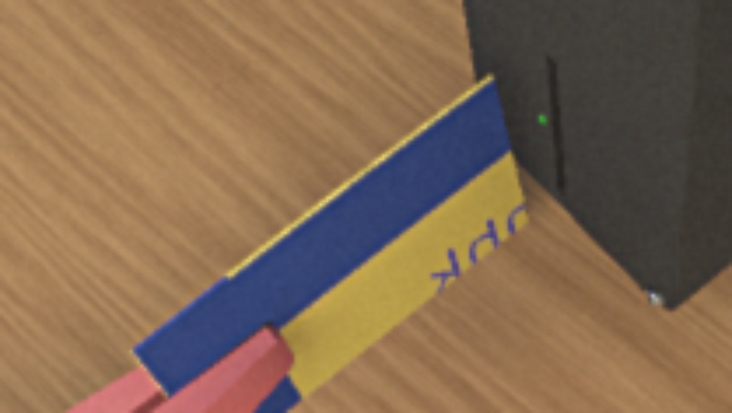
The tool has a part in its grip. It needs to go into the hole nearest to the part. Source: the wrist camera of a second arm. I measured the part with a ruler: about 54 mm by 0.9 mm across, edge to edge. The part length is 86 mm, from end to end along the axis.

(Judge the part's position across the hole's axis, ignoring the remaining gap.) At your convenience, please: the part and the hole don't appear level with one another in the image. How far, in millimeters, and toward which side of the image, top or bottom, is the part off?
Toward the top, 2 mm
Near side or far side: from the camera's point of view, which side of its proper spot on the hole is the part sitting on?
Far side
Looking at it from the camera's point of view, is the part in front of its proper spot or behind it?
behind
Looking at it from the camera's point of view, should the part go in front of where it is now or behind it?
front
